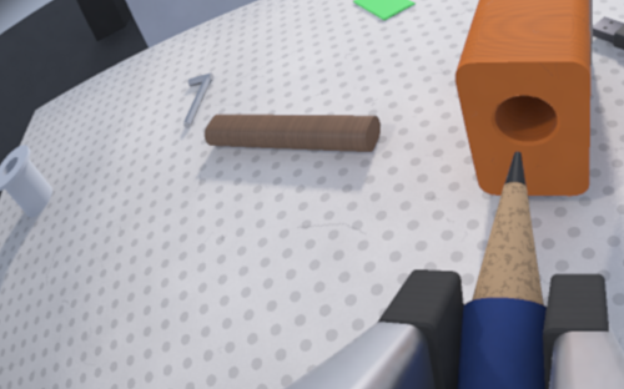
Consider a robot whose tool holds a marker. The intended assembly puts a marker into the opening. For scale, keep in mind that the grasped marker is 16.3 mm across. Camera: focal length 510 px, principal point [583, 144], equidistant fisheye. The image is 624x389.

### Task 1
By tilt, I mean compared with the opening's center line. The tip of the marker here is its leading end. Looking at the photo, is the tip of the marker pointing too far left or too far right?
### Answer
It's pointing too far left.
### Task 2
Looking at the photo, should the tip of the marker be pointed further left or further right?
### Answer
It should be pointed further right.
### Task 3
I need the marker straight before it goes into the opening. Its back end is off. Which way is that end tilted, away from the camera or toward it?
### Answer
Away from the camera.
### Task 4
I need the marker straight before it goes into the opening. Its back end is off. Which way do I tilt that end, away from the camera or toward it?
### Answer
Toward the camera.
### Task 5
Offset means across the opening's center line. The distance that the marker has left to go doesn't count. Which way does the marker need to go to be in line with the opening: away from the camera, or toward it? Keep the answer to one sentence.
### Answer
It needs to go away from the camera.
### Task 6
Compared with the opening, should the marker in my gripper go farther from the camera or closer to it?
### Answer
It should go farther from the camera.
